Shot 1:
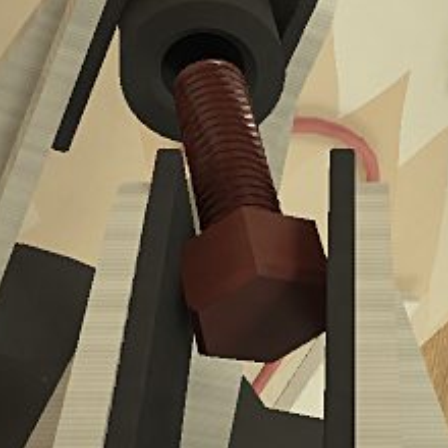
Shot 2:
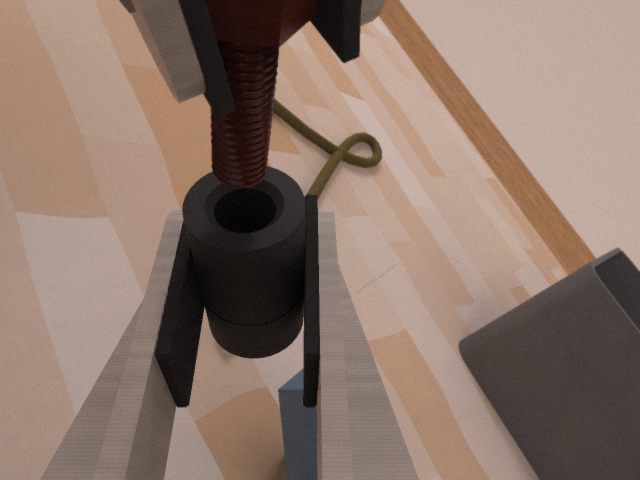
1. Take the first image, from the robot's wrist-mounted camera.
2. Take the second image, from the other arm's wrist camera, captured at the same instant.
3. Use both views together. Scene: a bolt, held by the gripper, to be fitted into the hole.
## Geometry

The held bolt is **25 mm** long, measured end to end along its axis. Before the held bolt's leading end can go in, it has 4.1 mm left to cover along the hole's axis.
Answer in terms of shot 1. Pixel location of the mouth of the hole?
(203, 75)

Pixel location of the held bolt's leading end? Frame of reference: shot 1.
(209, 86)

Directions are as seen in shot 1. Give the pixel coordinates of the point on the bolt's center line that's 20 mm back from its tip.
(252, 270)

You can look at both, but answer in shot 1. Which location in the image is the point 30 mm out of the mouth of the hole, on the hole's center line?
(237, 316)

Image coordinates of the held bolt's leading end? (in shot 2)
(239, 169)

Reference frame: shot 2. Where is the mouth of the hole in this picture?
(244, 204)

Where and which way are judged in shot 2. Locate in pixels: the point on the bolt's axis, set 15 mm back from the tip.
(244, 52)

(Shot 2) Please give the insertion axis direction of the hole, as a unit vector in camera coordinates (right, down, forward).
[-0.03, 0.65, 0.76]

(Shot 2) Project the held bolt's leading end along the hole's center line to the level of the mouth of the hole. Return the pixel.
(242, 196)

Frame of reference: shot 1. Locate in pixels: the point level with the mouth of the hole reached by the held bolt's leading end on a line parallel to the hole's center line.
(205, 62)

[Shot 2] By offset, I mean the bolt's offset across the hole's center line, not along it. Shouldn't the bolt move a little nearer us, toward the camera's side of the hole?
Yes

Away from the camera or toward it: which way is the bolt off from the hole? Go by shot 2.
away

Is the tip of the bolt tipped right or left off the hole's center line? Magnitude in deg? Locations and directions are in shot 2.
left, 6 degrees

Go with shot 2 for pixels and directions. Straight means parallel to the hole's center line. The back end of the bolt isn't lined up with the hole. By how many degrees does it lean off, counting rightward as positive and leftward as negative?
+6°

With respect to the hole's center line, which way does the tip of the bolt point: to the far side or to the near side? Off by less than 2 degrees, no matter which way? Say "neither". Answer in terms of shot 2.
far side

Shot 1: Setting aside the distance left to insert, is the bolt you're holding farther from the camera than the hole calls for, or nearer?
Nearer

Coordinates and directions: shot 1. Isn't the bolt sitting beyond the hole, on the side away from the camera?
No
